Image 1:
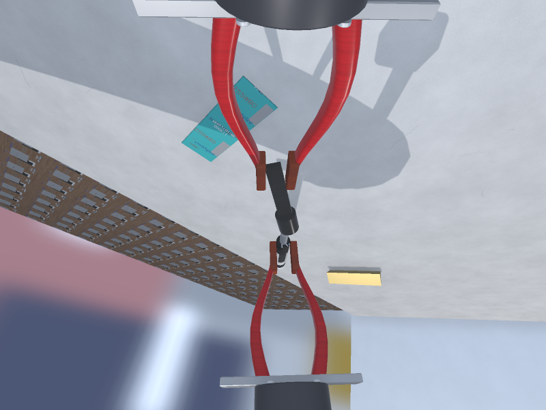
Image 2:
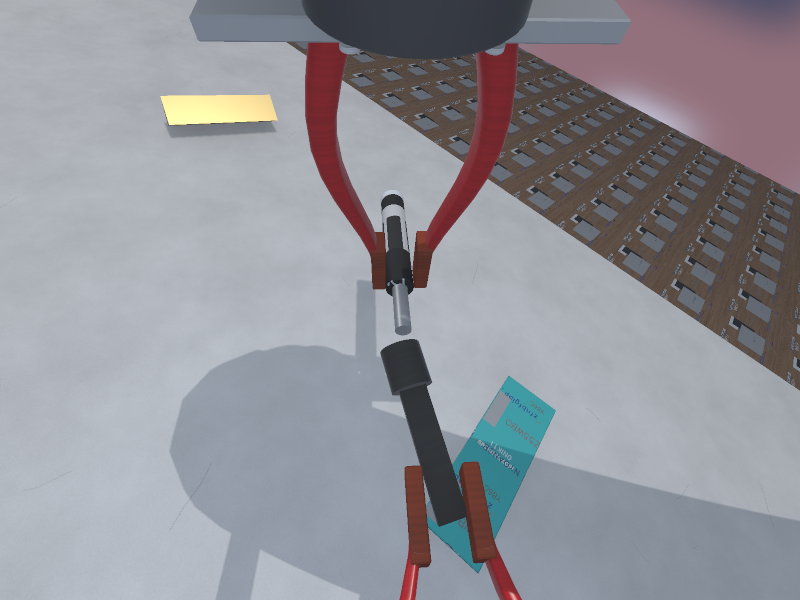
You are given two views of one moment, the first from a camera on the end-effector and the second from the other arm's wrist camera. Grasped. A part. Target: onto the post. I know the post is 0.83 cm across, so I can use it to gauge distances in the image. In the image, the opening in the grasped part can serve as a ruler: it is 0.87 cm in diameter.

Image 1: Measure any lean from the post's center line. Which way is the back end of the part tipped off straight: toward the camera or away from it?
The back end is tipped away from the camera.

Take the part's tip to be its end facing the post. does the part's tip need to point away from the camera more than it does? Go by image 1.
yes

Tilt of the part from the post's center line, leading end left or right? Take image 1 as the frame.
right
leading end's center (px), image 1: (289, 227)
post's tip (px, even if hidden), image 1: (285, 230)
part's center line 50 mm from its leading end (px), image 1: (278, 189)
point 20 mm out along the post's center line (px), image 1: (286, 221)
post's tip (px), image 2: (403, 330)
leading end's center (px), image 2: (399, 347)
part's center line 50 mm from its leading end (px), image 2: (432, 455)
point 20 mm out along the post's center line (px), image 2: (406, 365)
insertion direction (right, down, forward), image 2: [-0.06, -0.76, 0.65]
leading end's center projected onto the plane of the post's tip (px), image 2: (398, 328)
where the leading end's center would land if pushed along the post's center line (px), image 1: (288, 232)

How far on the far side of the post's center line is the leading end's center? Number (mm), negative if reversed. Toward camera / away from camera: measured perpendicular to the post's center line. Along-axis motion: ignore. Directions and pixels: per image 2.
-1.9
